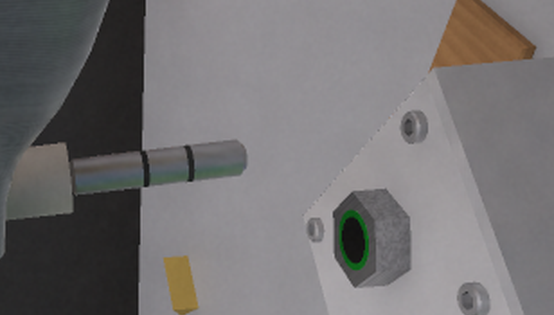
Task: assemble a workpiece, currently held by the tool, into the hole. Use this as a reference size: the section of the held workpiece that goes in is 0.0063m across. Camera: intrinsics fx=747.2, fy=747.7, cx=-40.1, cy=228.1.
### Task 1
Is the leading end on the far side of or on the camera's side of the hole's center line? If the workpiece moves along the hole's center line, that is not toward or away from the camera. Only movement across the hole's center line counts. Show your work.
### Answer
Leading end at [243, 156], hole at [353, 240]
Gap along the axis ≈ 8.8 mm
Pushed straight in, it lands at [295, 152]
Its miss has a component of 50.9 px away from the camera
Scale that way ≈ 2.8 px/mm
Offset = 50.9 / 2.8 = 18.2 mm
So: far side
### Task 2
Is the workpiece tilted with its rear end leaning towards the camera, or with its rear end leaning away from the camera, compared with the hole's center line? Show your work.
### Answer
If it were straight, the workpiece would be seen about 71° from end-on
It's seen about 74° from end-on
Its rear end leans 74 - 71 = 3° away from the camera, so its leading end points towards the camera
So: away
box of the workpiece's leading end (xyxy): [239, 144, 247, 169]
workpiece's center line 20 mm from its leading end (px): [126, 170]
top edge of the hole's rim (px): [351, 216]
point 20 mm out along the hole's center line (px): [216, 251]
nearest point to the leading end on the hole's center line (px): [293, 244]
